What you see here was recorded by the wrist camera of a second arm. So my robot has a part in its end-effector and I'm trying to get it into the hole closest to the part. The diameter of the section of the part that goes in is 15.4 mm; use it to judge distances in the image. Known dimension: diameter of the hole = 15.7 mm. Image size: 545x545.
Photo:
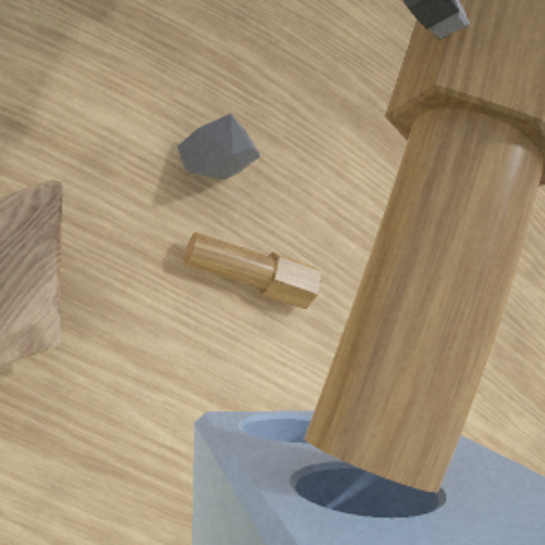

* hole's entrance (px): (368, 486)
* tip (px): (371, 463)
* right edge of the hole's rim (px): (440, 494)
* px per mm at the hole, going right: 9.3
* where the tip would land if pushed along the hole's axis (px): (369, 486)

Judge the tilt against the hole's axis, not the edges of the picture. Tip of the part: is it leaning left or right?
Left.

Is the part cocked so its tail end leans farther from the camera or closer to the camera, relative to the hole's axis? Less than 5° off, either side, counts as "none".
farther
